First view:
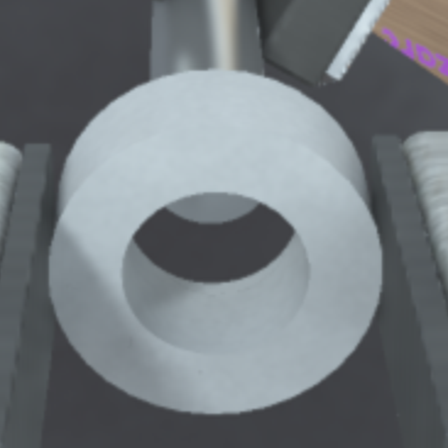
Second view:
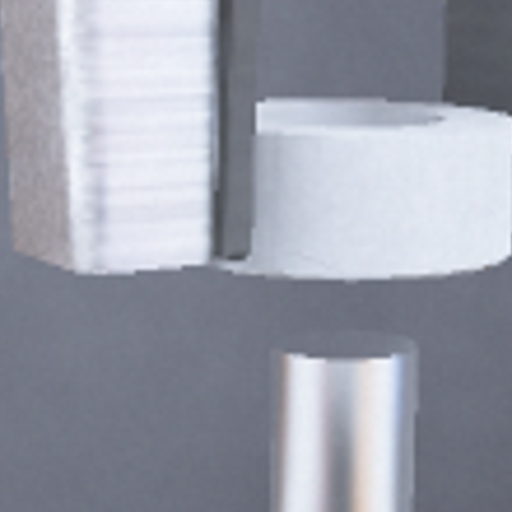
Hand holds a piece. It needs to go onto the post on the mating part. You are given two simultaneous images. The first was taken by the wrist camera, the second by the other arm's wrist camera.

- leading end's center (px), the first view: (212, 208)
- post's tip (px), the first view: (211, 167)
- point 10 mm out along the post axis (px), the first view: (213, 237)
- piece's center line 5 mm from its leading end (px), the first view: (214, 245)
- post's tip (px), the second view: (345, 344)
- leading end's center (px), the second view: (348, 250)
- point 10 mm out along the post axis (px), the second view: (349, 190)
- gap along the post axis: 6 mm
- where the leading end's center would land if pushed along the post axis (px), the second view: (345, 344)
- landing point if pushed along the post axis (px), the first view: (211, 167)
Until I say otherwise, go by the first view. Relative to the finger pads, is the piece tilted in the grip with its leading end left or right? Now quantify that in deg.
0.0°
